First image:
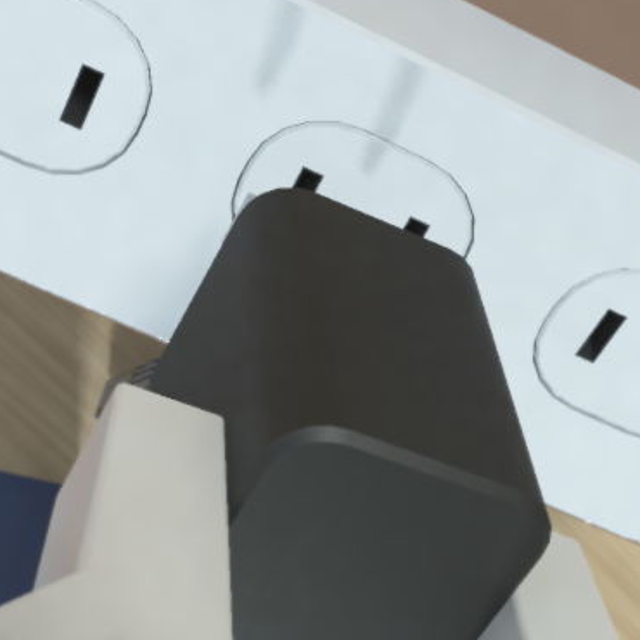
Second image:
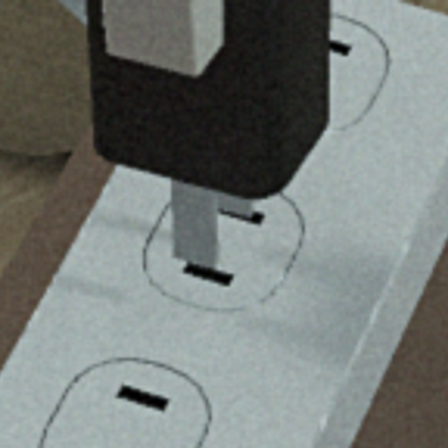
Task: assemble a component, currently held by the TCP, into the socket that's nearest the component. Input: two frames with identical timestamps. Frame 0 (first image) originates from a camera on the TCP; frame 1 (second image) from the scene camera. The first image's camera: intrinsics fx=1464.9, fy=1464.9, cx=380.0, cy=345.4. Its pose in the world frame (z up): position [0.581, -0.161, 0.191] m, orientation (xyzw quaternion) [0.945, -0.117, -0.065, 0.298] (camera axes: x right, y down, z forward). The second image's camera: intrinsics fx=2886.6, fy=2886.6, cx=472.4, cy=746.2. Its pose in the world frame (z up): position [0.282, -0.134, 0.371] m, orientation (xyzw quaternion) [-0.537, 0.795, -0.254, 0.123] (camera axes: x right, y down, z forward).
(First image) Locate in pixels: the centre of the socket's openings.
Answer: (352, 222)
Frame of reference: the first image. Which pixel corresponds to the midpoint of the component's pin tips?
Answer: (297, 240)
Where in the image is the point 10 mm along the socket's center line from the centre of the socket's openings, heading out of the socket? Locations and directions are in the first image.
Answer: (346, 272)
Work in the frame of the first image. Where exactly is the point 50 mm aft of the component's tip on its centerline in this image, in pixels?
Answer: (342, 583)
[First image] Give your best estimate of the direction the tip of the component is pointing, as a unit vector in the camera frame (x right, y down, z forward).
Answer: [-0.11, -0.57, 0.81]
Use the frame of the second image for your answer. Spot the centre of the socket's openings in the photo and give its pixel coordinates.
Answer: (224, 243)
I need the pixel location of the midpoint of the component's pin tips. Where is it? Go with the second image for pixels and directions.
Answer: (214, 236)
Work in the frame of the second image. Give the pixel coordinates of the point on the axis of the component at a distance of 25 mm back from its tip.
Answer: (211, 89)
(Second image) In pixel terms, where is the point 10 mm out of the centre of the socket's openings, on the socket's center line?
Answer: (224, 195)
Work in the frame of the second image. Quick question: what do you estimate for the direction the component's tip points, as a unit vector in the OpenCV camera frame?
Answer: [-0.05, 0.67, 0.74]
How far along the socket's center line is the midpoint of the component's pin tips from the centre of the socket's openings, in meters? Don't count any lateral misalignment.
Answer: 0.0072 m
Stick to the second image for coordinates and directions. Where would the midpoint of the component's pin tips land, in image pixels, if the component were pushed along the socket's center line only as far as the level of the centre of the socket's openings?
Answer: (214, 270)
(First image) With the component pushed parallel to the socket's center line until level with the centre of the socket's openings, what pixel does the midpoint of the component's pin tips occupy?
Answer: (304, 205)
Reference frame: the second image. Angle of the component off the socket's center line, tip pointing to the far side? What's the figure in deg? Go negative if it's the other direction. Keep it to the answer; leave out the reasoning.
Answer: -10
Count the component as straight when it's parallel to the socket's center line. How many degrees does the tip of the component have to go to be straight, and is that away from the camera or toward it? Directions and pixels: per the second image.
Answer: 10°, away from the camera
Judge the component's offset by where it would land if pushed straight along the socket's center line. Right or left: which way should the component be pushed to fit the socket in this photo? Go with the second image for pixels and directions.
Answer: It should be pushed to the right.
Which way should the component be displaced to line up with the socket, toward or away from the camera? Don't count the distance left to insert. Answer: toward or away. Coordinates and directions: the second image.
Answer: away
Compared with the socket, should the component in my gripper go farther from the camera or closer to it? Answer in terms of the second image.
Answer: It should go farther from the camera.
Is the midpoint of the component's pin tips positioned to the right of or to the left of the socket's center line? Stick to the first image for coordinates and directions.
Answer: left
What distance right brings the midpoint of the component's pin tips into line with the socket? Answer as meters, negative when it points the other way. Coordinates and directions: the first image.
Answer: 0.0054
